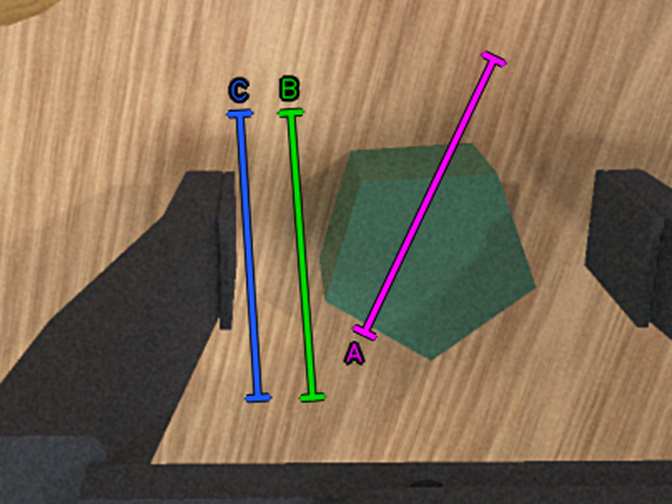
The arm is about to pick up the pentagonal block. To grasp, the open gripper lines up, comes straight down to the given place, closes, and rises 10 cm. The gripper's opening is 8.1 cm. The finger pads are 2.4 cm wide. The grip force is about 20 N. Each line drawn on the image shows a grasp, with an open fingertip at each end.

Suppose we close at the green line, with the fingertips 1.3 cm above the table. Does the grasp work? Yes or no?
No
